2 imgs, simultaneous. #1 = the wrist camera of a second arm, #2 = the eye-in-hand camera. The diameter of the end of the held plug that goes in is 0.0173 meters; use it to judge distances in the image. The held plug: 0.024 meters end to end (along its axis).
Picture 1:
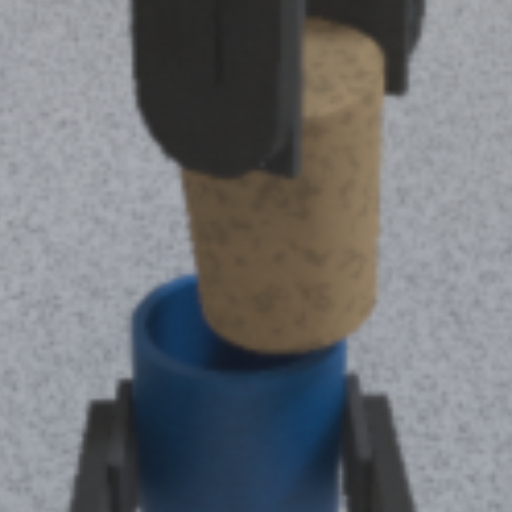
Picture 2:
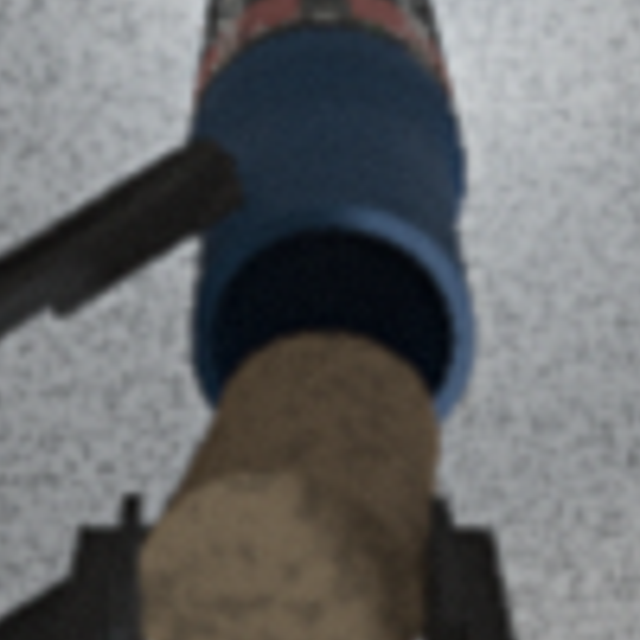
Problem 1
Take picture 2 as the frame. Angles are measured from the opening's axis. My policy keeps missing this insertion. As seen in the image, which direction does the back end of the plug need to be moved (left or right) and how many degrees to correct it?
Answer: Right, 8 degrees
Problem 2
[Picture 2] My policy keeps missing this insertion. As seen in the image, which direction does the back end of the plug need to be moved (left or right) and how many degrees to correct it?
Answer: Right, 8 degrees
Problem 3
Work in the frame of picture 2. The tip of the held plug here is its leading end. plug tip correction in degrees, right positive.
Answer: -8
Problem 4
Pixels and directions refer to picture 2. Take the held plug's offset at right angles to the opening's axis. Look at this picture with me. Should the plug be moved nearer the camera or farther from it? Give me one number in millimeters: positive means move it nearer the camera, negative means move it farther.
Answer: +6 mm
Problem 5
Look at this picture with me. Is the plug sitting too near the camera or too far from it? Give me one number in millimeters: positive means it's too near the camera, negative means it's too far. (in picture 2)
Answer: -6 mm
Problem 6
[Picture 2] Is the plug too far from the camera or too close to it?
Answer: Too far from the camera, by 6 mm.
